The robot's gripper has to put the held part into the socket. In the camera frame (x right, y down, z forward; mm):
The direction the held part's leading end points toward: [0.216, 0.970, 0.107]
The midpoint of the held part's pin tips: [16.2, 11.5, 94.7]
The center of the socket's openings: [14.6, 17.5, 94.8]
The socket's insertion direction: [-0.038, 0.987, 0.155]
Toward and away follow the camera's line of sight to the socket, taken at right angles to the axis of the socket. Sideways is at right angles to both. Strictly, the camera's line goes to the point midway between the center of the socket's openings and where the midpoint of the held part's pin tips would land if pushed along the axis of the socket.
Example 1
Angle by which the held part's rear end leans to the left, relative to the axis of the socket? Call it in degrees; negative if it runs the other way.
15
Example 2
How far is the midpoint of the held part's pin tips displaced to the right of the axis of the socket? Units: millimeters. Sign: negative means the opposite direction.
1
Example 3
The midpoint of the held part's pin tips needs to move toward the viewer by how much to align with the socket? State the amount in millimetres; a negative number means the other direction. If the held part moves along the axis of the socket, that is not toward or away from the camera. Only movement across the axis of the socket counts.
1
